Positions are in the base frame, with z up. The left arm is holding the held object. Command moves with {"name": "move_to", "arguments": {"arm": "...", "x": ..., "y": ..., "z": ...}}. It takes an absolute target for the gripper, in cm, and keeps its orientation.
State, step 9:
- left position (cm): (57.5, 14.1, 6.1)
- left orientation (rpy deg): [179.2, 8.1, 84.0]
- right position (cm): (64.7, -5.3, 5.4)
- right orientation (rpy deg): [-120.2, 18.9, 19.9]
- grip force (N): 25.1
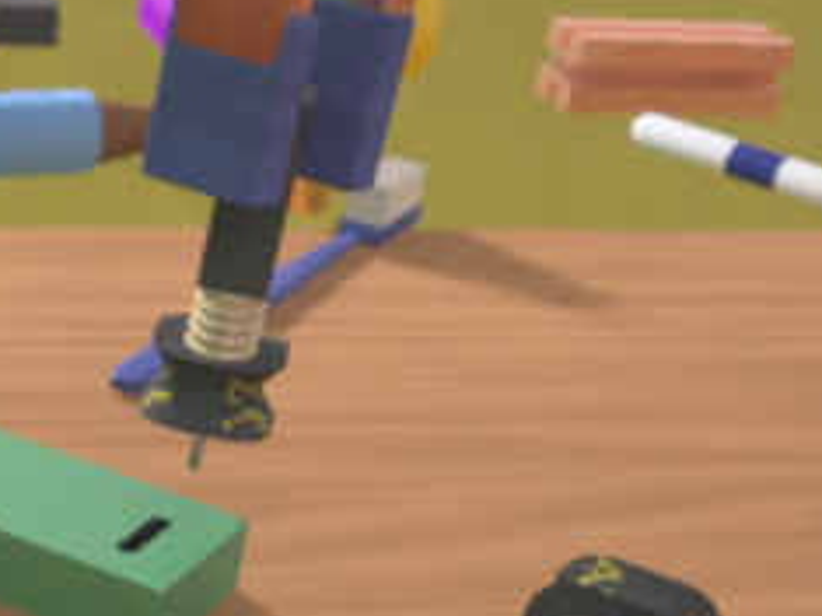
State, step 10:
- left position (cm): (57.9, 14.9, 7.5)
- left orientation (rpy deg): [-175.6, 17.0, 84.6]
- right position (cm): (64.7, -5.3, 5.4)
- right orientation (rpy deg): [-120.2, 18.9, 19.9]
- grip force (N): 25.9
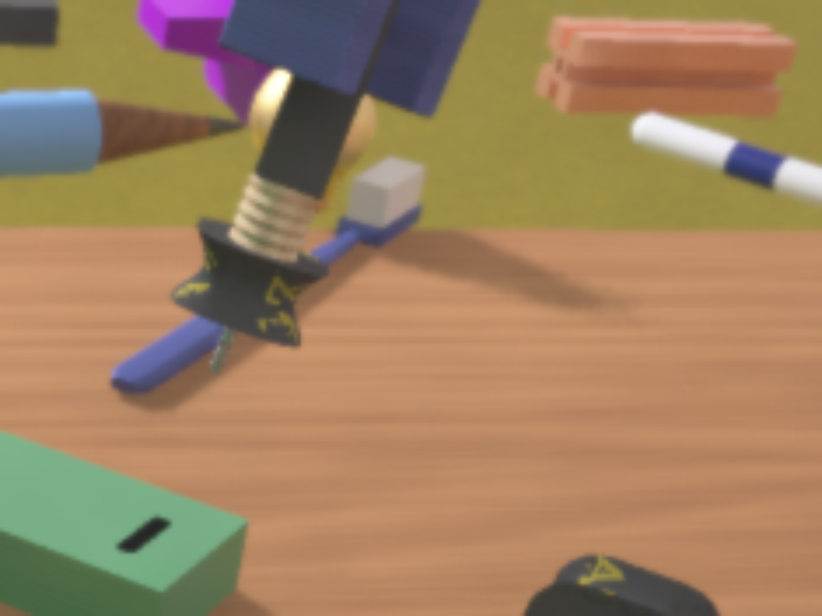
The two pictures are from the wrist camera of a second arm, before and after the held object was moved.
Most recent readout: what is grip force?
25.9 N
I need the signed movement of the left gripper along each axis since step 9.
(0.4, 0.8, 1.4)
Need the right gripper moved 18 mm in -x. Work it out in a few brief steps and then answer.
Now at (64.7, -5.3, 5.4)
Move by (-1.8, 0.0, 0.0)
x: 64.7 - 1.8 = 62.9
y: -5.3 + 0.0 = -5.3
z: 5.4 + 0.0 = 5.4
So: {"name": "move_to", "arguments": {"arm": "right", "x": 62.9, "y": -5.3, "z": 5.4}}
